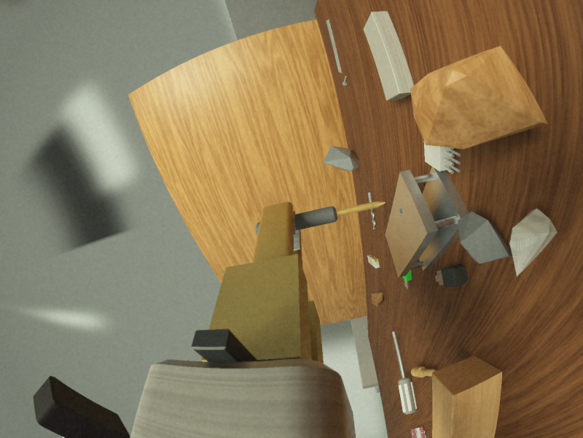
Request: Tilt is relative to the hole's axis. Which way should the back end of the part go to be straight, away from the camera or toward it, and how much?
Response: Toward the camera, 3 degrees.
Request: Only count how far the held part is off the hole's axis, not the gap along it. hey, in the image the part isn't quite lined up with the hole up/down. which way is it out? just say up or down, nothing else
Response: up
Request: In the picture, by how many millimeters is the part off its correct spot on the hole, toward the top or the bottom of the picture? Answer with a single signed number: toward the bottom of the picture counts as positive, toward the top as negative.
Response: -8.7 mm
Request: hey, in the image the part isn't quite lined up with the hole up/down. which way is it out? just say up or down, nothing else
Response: up
